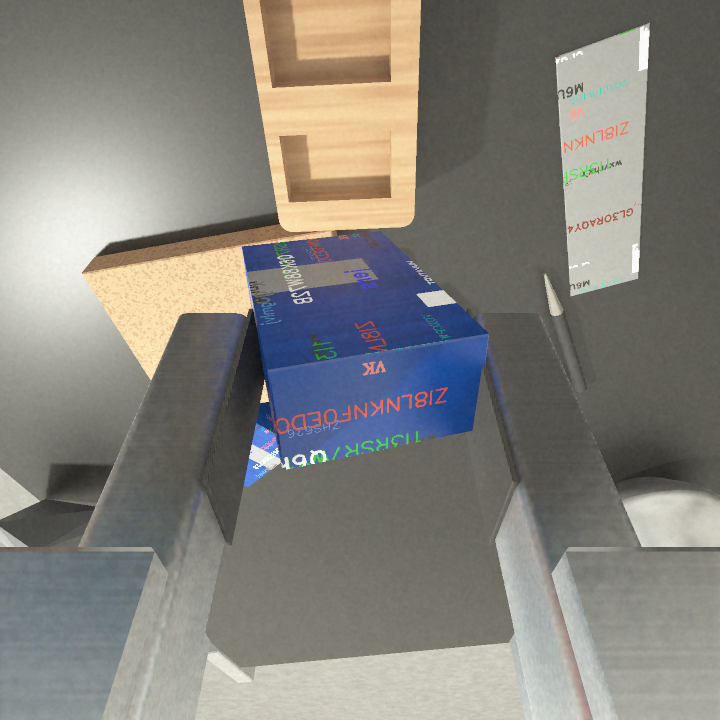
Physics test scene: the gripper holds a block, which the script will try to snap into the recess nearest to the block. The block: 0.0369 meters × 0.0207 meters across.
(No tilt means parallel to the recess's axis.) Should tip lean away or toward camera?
toward
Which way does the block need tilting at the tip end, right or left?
Right
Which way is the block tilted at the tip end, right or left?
Left
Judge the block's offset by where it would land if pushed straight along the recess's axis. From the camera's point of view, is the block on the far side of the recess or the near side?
The far side
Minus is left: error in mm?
-3.8 mm
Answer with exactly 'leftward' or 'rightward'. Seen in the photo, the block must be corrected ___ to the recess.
rightward
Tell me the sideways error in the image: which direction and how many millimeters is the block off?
Left, 3.8 mm
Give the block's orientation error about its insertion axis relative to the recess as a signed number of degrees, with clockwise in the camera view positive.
2°
